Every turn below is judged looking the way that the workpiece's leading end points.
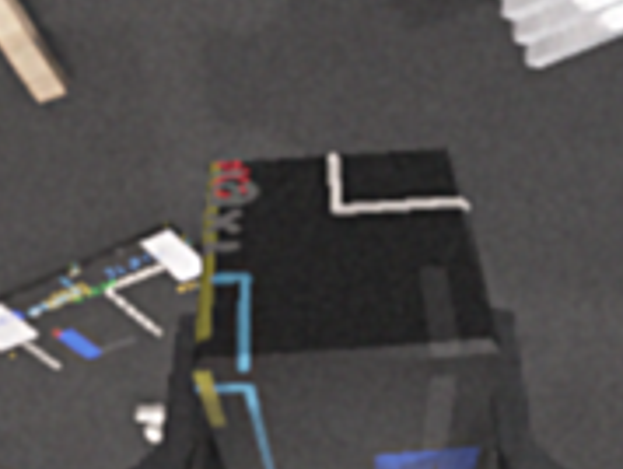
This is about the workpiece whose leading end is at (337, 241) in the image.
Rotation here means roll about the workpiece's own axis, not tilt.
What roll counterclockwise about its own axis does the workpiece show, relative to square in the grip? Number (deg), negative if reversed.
-4
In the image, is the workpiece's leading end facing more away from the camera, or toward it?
Toward
